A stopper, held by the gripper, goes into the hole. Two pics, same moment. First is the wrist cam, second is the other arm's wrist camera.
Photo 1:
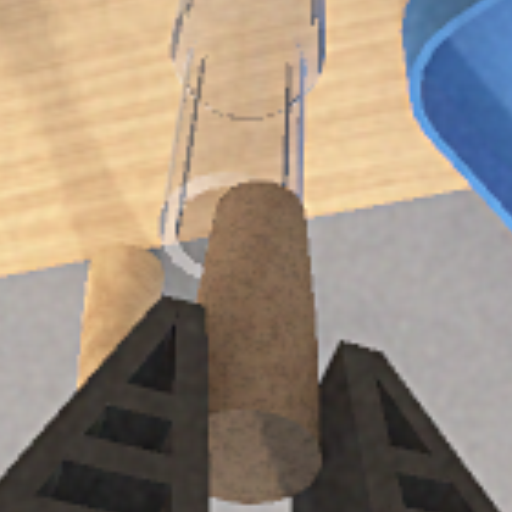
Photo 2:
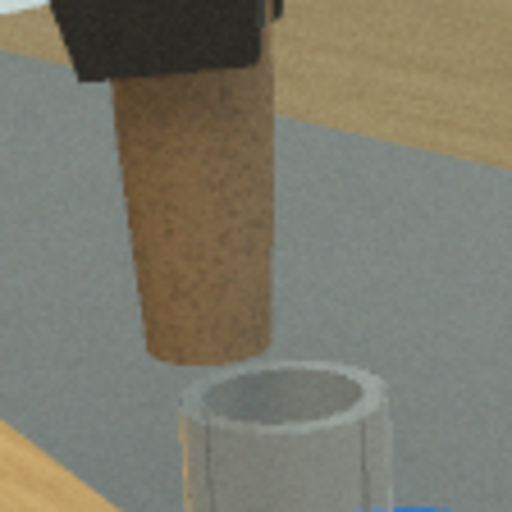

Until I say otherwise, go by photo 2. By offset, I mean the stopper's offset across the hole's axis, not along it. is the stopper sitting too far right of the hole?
no

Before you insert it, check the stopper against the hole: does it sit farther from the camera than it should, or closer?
Farther

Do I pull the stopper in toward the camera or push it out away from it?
Pull it in toward the camera, 2.8 mm.

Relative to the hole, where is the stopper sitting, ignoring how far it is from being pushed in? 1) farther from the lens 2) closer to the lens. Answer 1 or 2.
1
